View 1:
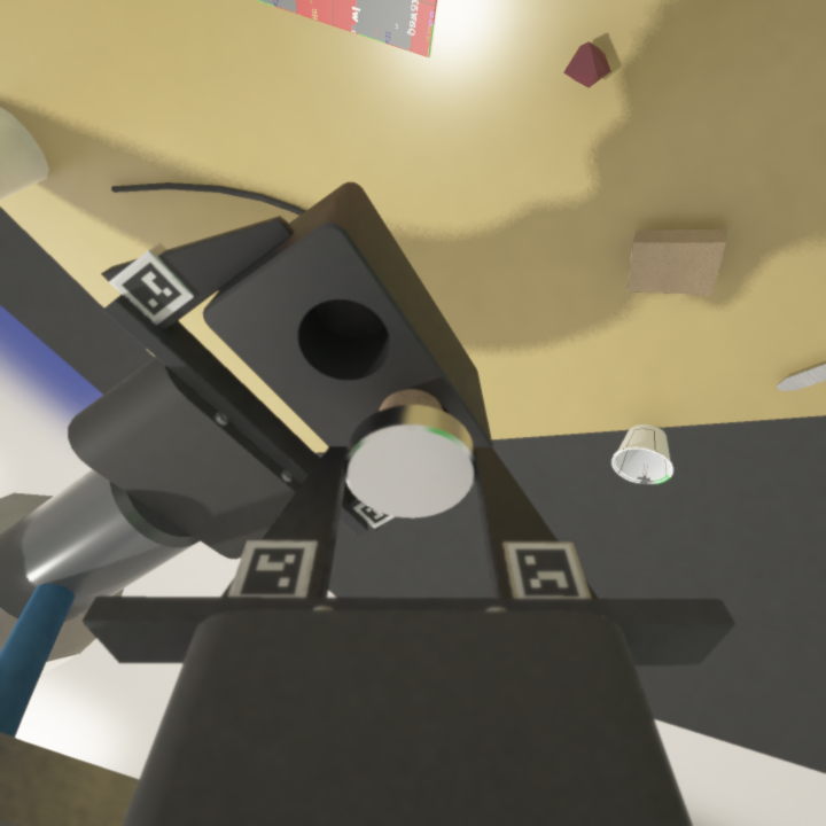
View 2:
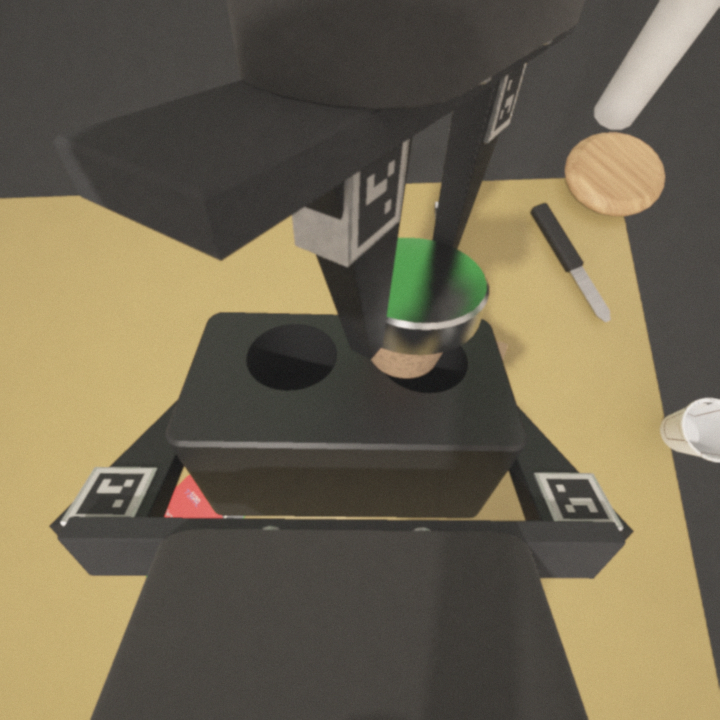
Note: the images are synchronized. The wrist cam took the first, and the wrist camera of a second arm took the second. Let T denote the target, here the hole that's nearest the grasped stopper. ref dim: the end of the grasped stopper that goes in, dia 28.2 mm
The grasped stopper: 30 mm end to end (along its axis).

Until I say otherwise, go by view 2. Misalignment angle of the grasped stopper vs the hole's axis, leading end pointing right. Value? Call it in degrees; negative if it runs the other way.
0.0
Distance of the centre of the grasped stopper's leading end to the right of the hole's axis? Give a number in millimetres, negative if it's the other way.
-6.6
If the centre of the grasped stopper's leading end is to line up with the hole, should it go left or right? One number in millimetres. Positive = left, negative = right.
-6.6
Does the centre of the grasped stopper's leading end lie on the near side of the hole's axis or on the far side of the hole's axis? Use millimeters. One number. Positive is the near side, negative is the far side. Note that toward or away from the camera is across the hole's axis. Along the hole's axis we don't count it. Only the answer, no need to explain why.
-0.9
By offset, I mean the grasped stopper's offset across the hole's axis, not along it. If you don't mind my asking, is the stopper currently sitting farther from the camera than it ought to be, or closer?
farther
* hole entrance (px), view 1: (414, 429)
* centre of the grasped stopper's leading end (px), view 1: (411, 415)
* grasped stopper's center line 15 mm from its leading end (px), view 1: (410, 444)
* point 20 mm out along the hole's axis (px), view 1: (414, 469)
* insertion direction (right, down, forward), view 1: [0.00, -0.62, 0.78]
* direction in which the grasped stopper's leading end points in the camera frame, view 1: [0.00, -0.62, 0.78]
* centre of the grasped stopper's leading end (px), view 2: (403, 351)
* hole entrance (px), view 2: (423, 357)
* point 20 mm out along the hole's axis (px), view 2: (433, 310)
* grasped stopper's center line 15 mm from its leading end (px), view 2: (408, 316)
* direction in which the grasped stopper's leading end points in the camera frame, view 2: [-0.03, 0.66, 0.75]
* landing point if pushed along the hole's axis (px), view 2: (403, 351)
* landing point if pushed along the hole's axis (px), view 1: (411, 415)
